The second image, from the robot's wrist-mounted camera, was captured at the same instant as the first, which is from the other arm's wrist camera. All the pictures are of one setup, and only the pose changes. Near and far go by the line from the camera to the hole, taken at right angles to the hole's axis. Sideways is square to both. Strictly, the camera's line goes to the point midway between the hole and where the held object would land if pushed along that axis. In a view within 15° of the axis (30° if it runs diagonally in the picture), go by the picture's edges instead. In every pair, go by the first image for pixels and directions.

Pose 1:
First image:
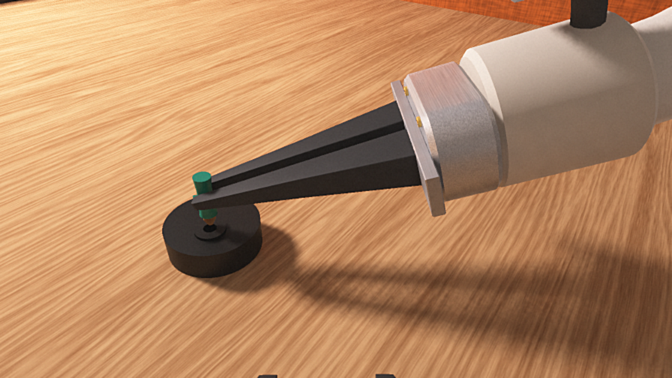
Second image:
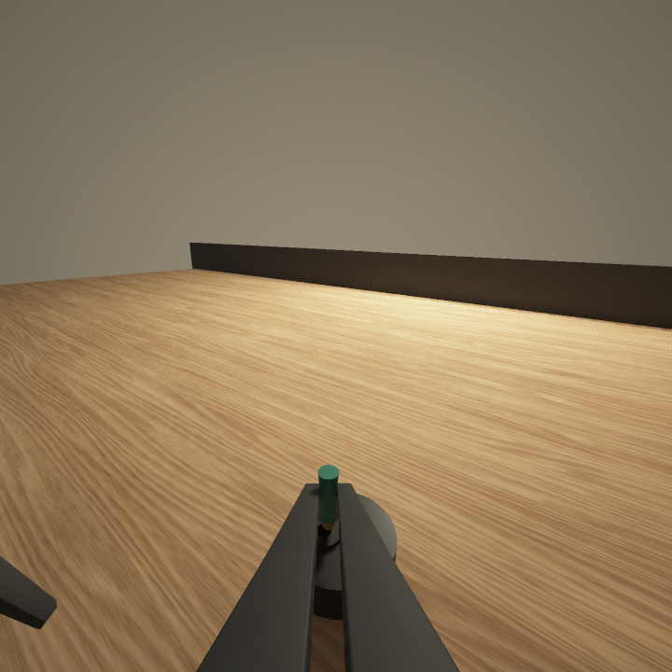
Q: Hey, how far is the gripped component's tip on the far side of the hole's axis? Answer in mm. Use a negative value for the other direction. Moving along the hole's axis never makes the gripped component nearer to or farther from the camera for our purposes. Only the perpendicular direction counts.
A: 2

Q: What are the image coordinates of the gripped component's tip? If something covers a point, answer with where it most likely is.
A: (210, 223)

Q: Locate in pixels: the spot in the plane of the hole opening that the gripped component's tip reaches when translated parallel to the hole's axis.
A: (210, 225)

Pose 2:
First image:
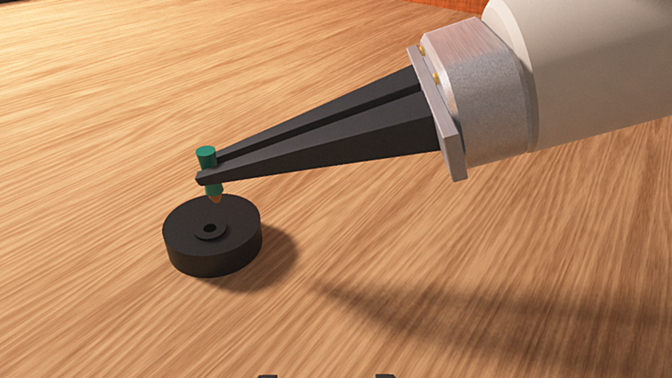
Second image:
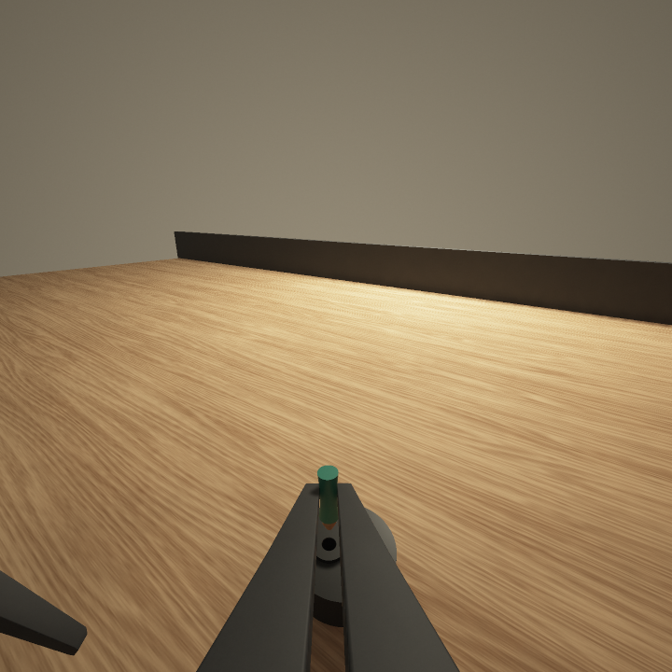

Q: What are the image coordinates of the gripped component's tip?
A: (216, 201)

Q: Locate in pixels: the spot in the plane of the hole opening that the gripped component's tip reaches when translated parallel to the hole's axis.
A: (221, 228)

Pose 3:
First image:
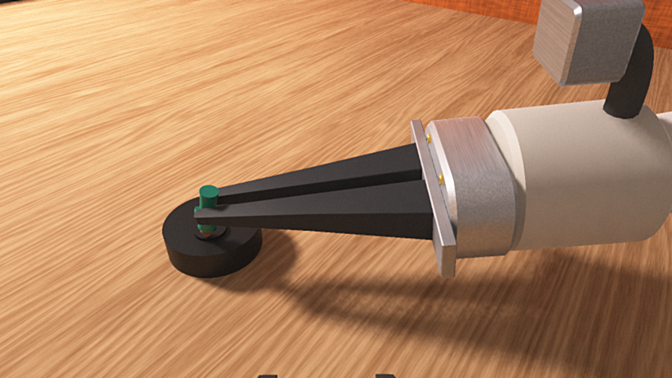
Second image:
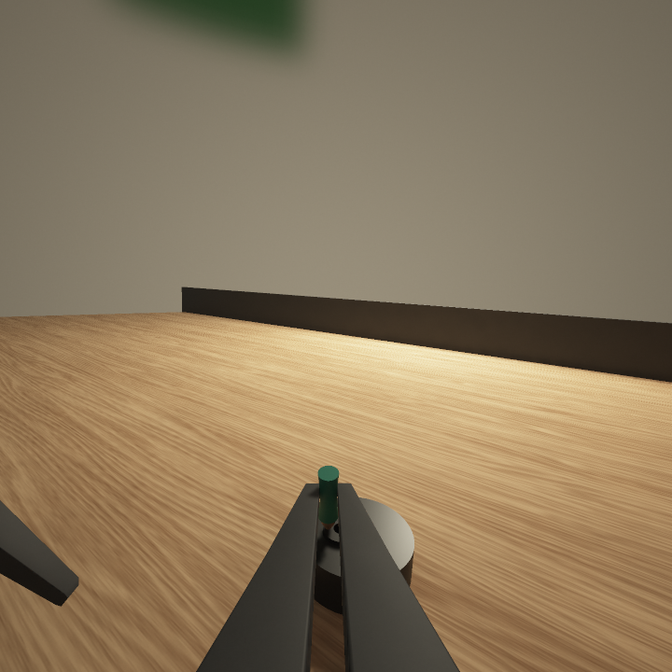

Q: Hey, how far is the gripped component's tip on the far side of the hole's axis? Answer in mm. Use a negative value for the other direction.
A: -6

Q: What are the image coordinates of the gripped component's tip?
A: (206, 234)

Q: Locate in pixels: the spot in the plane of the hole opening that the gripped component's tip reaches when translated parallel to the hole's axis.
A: (206, 235)

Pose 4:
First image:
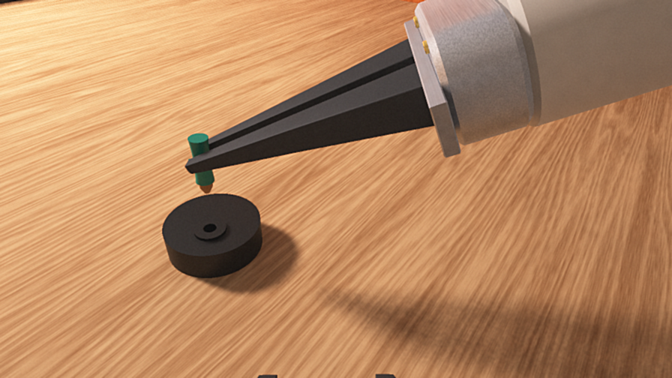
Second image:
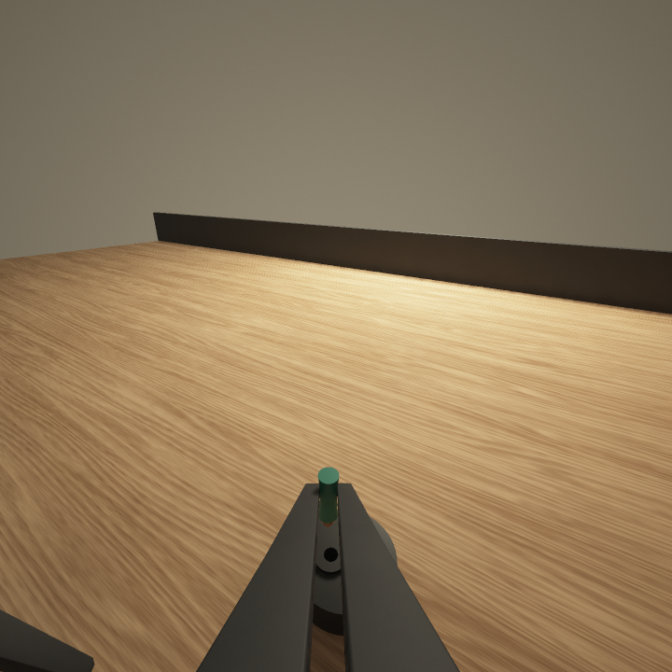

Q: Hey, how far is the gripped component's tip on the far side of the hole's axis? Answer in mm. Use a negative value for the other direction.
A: -3

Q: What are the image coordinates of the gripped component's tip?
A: (207, 191)

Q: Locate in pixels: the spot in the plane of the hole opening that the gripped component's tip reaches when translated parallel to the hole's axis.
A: (214, 230)

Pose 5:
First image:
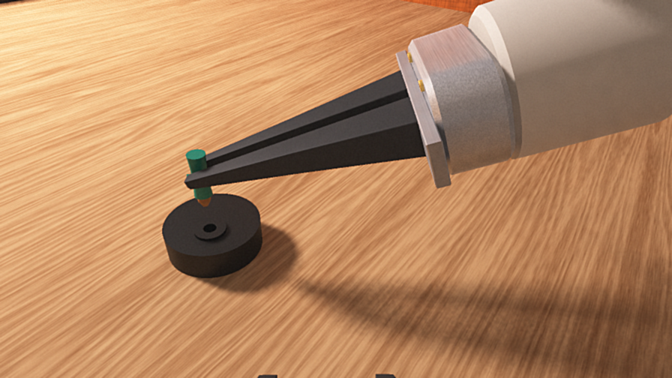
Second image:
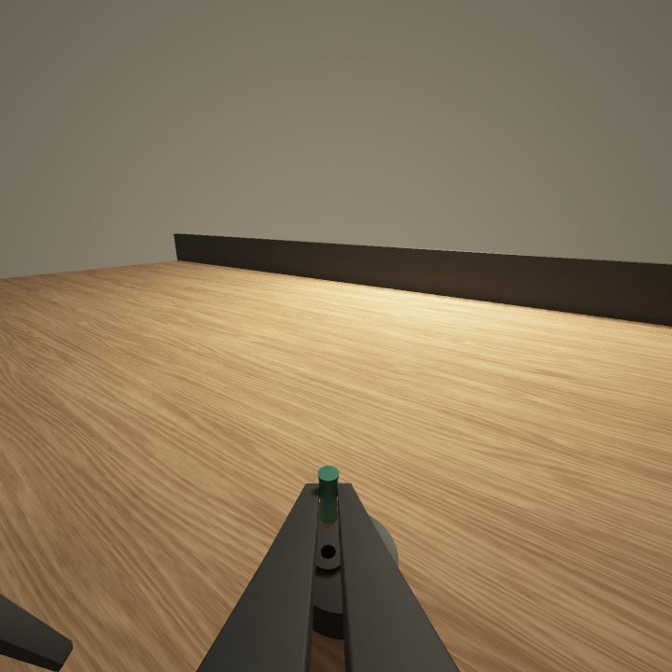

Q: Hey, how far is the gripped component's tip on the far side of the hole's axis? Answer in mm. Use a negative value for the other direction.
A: 0

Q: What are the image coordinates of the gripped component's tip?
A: (205, 204)

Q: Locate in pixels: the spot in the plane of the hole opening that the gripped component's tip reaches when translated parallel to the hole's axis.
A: (210, 227)

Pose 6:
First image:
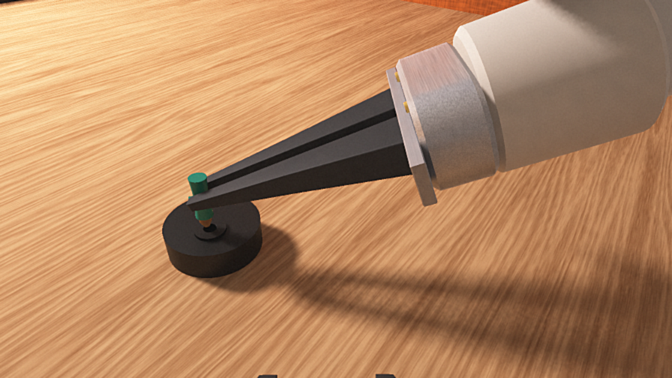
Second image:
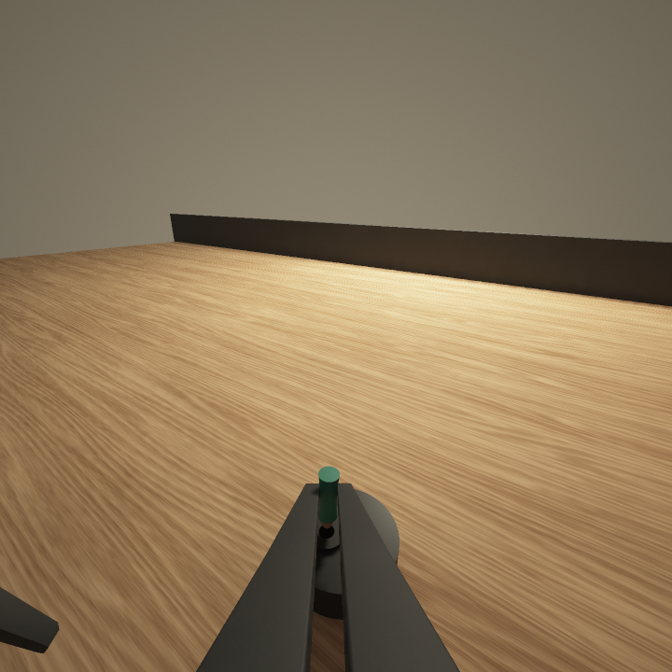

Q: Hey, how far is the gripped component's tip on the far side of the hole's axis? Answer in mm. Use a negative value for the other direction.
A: 1

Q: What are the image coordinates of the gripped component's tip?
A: (206, 225)

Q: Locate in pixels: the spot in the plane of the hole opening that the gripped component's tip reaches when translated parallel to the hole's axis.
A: (207, 227)
